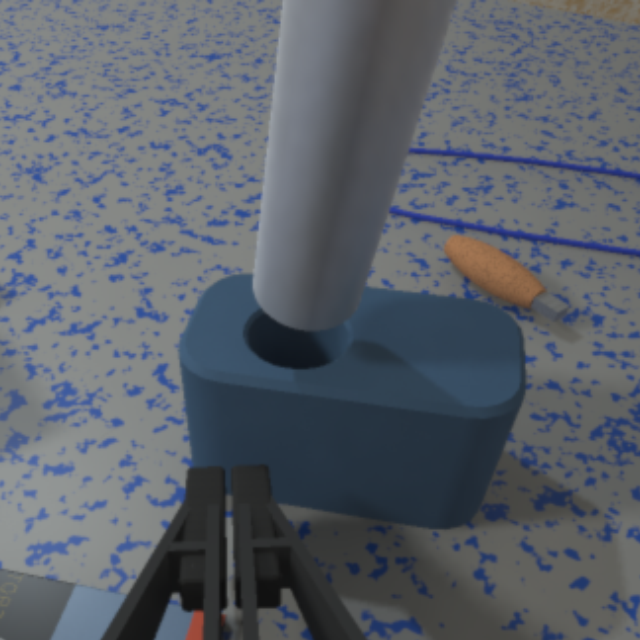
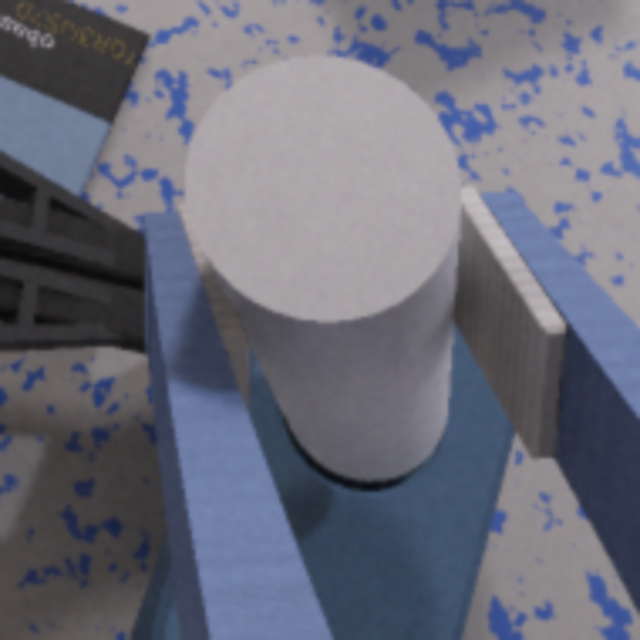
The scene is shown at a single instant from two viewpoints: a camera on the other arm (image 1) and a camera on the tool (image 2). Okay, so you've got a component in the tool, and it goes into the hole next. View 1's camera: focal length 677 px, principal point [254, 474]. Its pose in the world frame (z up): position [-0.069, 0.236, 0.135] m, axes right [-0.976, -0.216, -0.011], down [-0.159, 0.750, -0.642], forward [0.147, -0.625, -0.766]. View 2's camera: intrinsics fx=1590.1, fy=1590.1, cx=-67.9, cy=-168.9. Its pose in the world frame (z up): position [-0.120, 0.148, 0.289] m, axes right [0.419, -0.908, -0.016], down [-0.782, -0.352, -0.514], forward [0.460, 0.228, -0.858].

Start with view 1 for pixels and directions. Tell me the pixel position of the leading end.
[307, 286]
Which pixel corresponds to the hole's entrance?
[298, 332]
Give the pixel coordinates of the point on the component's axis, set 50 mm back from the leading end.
[358, 46]
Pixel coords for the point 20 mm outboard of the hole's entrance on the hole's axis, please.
[302, 253]
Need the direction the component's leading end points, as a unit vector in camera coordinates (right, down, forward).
[-0.08, 0.44, 0.89]
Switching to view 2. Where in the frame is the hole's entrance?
[359, 408]
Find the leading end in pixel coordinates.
[363, 394]
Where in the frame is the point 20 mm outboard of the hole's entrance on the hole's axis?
[390, 379]
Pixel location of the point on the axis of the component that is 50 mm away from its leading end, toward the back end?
[349, 323]
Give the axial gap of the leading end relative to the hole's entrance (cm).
1.36 cm
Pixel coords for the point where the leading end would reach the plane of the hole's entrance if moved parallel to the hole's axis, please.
[344, 413]
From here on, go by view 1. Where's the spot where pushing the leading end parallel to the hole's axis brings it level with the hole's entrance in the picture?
[304, 338]
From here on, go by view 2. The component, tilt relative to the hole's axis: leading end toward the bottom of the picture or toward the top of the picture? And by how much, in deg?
Up, 2.0°
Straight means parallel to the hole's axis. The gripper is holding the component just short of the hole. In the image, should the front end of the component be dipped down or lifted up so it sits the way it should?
down
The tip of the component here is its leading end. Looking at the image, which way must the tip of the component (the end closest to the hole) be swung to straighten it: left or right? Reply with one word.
left
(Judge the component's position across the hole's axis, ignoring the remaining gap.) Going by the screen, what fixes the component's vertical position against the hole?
Bring it higher
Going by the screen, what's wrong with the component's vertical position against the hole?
It's low
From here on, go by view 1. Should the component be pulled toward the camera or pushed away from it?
pushed
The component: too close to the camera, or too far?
Too close
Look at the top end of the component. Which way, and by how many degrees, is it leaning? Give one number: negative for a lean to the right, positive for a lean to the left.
-6.0°
